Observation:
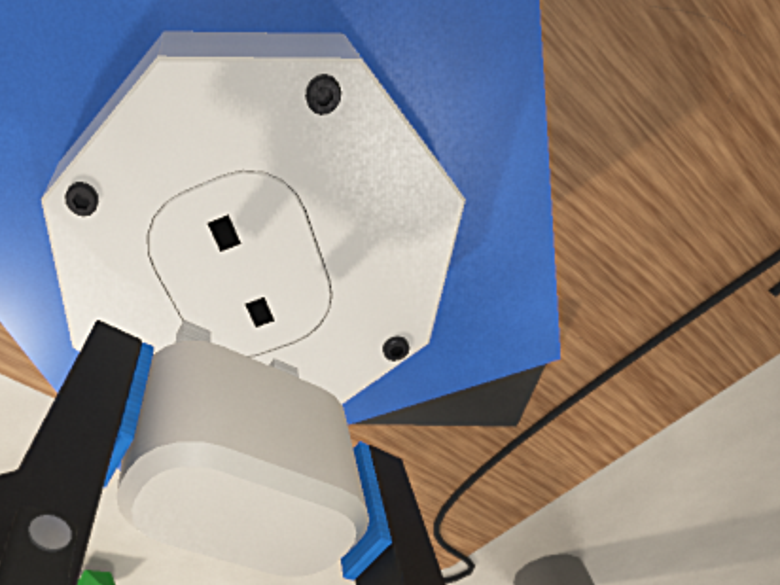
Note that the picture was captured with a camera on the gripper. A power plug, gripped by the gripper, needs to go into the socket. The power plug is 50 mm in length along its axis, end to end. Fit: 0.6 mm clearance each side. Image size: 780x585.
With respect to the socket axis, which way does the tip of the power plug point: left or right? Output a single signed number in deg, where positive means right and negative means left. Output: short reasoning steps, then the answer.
Tip at (238, 350)
30 mm back along its center line: (243, 444)
If it were straight, that would be at (243, 444)
The difference has a component of 0.0 px right
At about 5.35 px/mm, that's 0.0 / 5.35 = 0.0 mm
Its rear end leans asin(0.0 / 30) = 0° that way
Final answer: 0
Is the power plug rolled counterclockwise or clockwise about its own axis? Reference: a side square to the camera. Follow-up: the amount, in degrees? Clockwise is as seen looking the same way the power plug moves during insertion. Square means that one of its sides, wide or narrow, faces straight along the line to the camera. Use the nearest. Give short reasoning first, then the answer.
Across its tip, its midline runs from (180, 325) to (292, 372)
Square to the camera, that would run from (174, 353) to (302, 346)
So it's rolled about 30° clockwise
Final answer: clockwise, 30 degrees
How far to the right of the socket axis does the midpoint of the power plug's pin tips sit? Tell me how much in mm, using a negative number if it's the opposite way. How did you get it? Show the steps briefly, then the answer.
Tip at (238, 350), socket at (243, 275)
Gap along the axis ≈ 17.5 mm
Pushed straight in, it lands at (236, 307)
Its miss has a component of 8.5 px left
Scale that way ≈ 4.21 px/mm
Offset = 8.5 / 4.21 = 2.0 mm
Final answer: -2.0
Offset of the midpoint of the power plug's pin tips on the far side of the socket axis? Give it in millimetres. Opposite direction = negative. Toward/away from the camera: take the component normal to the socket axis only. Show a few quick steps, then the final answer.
Tip at (238, 350), socket at (243, 275)
Gap along the axis ≈ 17.5 mm
Pushed straight in, it lands at (236, 307)
Its miss has a component of 32.0 px to the far side
Scale that way ≈ 3.73 px/mm
Offset = 32.0 / 3.73 = 8.6 mm
Final answer: 8.6
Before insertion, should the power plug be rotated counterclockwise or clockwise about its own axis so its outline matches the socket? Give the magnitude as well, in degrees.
clockwise, 40 degrees
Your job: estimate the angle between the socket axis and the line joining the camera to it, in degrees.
29 degrees
